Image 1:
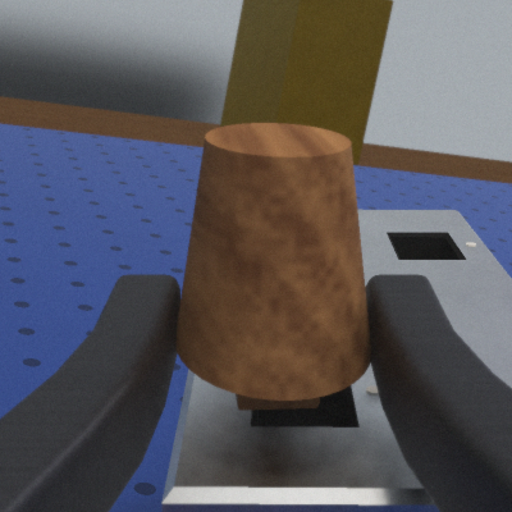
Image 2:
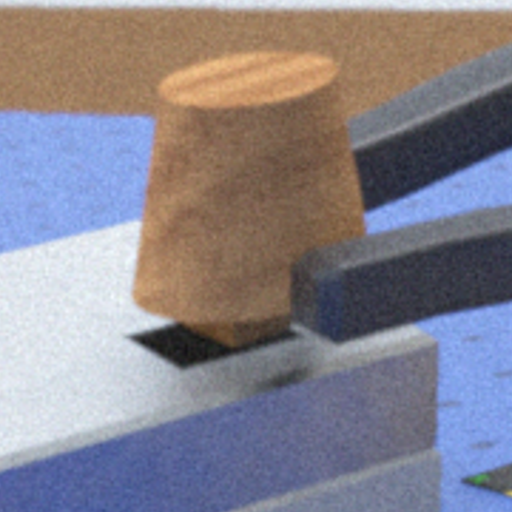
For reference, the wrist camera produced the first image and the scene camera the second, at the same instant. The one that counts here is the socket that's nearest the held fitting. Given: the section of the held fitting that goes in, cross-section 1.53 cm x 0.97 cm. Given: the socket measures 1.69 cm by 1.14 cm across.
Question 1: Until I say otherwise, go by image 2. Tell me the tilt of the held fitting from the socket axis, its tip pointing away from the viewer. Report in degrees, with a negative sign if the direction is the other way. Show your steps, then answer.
Tip at [254, 320]
30 mm back along its center line: [249, 87]
If it were straight, that would be at [254, 88]
The difference has a component of 0.5 px away from the viewer
At about 2.67 px/mm, that's 0.5 / 2.67 = 0.2 mm
Its rear end leans asin(0.2 / 30) = 0° that way
=> 0

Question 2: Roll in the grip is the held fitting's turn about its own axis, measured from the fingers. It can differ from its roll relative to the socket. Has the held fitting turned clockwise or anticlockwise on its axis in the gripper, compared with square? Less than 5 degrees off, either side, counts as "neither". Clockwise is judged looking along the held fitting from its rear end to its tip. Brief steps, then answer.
Across its tip, its midline runs from [209, 336] to [297, 304]
Square in the fingers, that would run from [205, 334] to [301, 306]
So it's rolled about 7° anticlockwise
=> anticlockwise

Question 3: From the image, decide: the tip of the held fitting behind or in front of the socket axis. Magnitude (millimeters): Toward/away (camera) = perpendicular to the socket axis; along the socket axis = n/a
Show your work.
Image 2: tip at [254, 320], socket at [214, 336]
Image 1: tip at [270, 382], socket at [302, 391]
Let g be the gap along the axis, d the offset away from image 2's camera, and s the offset to the right in image 2
s ≈ 5.0 mm
In image 2 it looks 1.9 mm out along the axis: 0.92 g + 0.39 d = 1.9
In image 1 it looks -4.0 mm across the axis (right is positive): 0.84 d - 0.54 s = -4.0
Solving: g = 2.7 mm, d = -1.5 mm
=> in front, 1.5 mm

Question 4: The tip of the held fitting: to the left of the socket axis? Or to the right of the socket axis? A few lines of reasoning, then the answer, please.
Tip at [254, 320], socket at [214, 336]
Gap along the axis ≈ 2.8 mm
Pushed straight in, it lands at [254, 340]
Its miss has a component of 40.0 px to the right
Scale that way ≈ 8.08 px/mm
Offset = 40.0 / 8.08 = 5.0 mm
=> right

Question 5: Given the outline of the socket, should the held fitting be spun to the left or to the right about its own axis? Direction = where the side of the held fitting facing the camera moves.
left

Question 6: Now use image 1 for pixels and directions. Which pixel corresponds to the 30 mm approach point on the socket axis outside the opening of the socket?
[305, 165]

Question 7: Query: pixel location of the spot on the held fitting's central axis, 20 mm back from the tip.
[275, 228]

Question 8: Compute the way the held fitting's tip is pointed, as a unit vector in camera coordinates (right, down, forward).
[-0.02, 0.98, 0.18]

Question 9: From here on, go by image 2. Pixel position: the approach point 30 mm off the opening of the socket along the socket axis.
[213, 106]

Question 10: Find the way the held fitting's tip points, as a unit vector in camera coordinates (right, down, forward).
[0.01, 0.92, 0.40]

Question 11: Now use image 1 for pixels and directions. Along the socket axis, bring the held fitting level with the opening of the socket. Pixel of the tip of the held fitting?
[270, 403]

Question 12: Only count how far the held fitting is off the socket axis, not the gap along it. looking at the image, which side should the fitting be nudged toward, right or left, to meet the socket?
right

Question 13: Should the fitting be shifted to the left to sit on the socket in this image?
No
